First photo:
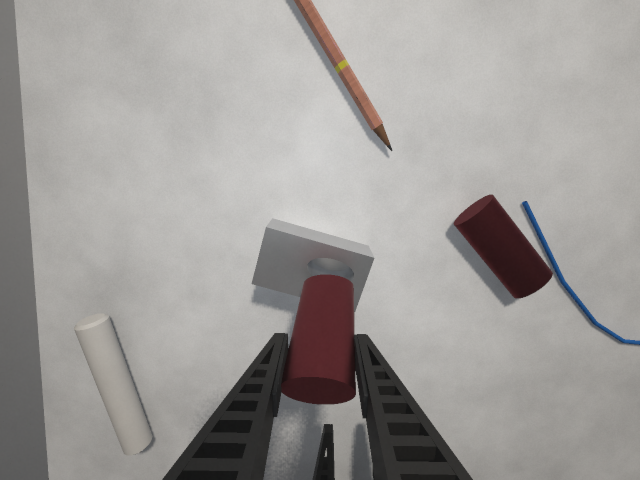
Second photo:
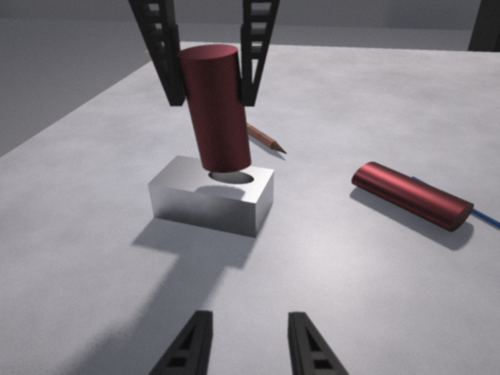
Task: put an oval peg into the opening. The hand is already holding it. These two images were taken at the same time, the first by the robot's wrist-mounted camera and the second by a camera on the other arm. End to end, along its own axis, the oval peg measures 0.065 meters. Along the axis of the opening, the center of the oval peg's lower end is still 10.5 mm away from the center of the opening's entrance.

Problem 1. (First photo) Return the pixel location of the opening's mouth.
x=330, y=271
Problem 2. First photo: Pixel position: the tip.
x=328, y=285
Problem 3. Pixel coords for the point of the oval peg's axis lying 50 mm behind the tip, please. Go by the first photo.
x=320, y=358
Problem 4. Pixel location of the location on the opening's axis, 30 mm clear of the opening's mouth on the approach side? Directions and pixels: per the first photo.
x=332, y=294
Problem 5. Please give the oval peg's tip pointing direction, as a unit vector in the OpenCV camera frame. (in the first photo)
[0.08, -0.44, 0.89]
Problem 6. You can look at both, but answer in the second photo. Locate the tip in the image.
x=226, y=164
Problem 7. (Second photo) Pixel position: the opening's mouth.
x=230, y=176
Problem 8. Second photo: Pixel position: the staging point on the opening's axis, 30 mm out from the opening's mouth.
x=228, y=128
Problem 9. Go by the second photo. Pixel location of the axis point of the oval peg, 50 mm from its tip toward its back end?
x=212, y=81
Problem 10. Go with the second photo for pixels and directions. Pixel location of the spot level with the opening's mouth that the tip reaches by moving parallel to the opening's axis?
x=227, y=180
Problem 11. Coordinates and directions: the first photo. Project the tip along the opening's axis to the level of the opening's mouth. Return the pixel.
x=328, y=278
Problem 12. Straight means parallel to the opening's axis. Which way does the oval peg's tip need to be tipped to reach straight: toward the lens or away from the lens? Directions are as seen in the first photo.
Away from the lens, by 11°.
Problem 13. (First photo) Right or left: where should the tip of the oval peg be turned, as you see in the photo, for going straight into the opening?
left
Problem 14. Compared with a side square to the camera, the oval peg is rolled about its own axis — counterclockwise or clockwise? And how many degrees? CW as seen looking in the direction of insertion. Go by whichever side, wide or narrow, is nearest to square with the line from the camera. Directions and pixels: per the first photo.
Counterclockwise, 4°
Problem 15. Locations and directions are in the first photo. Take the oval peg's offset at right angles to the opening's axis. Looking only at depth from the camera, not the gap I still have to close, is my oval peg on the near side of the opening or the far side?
It's on the far side.
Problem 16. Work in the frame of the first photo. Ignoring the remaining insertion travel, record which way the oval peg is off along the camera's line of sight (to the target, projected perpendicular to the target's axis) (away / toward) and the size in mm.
Away, 4.1 mm
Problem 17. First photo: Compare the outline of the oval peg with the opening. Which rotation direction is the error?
Counterclockwise
